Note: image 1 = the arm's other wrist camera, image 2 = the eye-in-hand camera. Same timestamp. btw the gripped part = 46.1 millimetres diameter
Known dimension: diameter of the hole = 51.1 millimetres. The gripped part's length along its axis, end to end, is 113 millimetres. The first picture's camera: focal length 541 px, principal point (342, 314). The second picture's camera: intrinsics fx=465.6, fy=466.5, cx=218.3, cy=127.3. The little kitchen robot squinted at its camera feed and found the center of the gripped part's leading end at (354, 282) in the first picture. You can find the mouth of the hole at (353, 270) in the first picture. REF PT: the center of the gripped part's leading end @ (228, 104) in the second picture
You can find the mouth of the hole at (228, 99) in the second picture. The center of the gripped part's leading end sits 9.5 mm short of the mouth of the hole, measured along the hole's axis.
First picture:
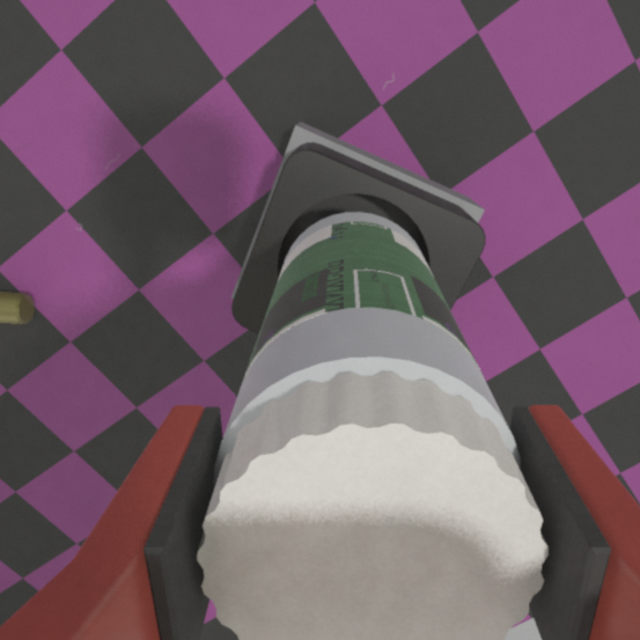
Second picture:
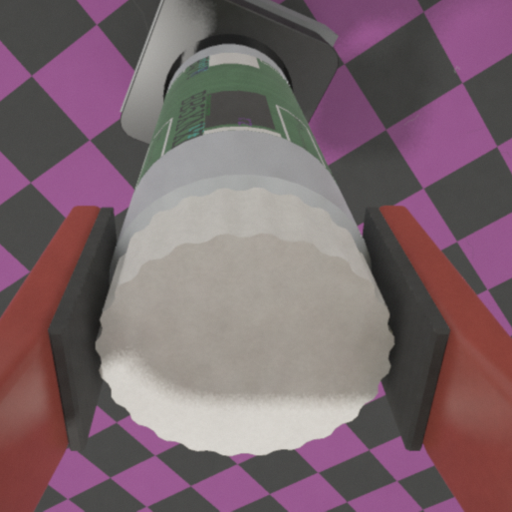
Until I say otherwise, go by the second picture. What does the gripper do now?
It's lined up and straight, so push it straight in.

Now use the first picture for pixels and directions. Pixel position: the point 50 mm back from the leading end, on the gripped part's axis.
(358, 351)

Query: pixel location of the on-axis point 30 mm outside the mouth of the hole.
(355, 302)

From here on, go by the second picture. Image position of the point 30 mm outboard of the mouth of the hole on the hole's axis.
(229, 128)

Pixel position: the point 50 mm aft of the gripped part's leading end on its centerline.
(232, 165)

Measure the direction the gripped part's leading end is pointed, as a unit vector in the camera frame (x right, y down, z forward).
[0.00, -0.38, 0.93]

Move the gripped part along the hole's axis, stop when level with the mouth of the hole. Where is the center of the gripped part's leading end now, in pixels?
(228, 96)

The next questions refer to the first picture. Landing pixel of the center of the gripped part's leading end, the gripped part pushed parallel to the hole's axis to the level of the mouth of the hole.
(353, 273)

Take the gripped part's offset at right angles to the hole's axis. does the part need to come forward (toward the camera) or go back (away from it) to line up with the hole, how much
forward, 1.1 mm

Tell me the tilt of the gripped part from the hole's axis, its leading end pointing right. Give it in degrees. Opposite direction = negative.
0
